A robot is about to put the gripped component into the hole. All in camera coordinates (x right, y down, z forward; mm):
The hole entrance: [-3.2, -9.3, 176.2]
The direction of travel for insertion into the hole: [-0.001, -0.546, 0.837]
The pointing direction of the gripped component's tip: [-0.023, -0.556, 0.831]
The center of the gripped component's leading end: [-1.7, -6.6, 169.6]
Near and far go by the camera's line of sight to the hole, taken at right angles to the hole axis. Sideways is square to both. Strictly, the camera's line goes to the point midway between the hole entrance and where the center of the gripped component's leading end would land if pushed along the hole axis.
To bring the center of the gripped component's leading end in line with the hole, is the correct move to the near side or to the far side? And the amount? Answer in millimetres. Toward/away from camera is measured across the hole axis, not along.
Far side, 1 mm

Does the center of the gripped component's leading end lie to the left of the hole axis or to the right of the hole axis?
Right

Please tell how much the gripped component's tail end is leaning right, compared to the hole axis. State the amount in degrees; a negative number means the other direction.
1

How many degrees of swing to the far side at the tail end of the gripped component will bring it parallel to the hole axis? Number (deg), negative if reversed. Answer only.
-1
